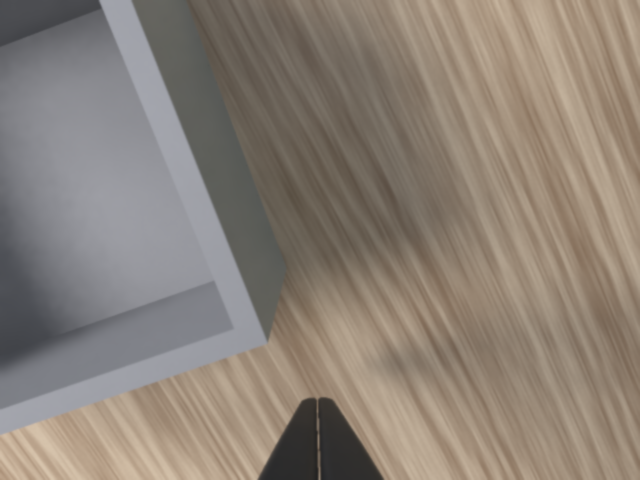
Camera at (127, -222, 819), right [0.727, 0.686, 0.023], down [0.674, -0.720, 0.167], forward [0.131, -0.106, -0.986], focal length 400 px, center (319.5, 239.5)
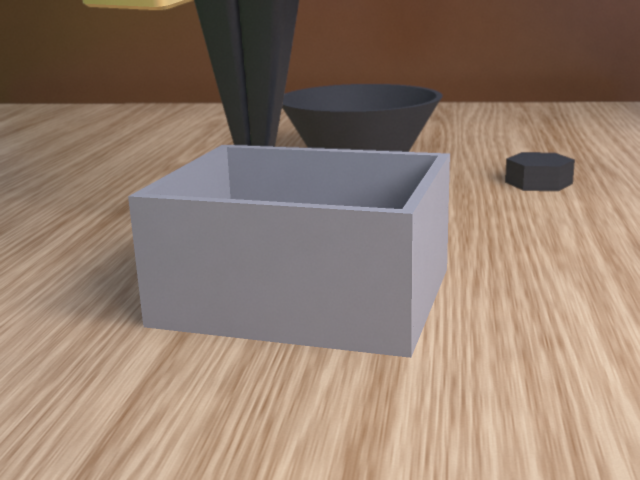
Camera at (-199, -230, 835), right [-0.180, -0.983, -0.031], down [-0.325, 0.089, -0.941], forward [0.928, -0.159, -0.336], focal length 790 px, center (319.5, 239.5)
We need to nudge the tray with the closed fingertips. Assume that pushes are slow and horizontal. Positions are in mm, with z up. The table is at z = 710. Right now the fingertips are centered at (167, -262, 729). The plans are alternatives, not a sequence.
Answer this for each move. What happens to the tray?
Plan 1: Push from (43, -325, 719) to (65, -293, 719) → It slides along with almost no turn.
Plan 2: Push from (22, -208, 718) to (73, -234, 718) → It slides, and turns clockwise by about 15° (seen from above).
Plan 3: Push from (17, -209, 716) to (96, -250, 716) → It slides, and turns clockwise by about 30° (seen from above).
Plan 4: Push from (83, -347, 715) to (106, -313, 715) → It slides, and turns counterclockwise by about 25° (seen from above).
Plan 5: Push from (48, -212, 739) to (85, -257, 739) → It slides, and turns clockwise by about 20° (seen from above).
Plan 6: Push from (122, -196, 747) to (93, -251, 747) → It slides along with almost no turn.
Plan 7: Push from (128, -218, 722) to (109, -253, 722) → It slides, and turns clockwise by about 10° (seen from above).
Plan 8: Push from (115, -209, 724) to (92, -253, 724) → It slides along with almost no turn.
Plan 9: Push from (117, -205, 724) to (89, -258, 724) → It slides along with almost no turn.
